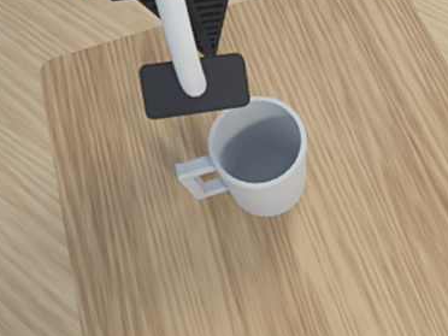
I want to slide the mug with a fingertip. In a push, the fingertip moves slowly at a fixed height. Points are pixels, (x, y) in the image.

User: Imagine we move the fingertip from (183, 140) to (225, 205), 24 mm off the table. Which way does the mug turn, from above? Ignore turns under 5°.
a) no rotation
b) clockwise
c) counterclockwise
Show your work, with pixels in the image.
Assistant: In the image, it goes mostly down.
The center of mass is at (256, 165). Projected to the push's height, it's at (258, 172).
The push's line passes left of the center of mass.
Pushing down, left of the center of mass, turns it counterclockwise.
Answer: c
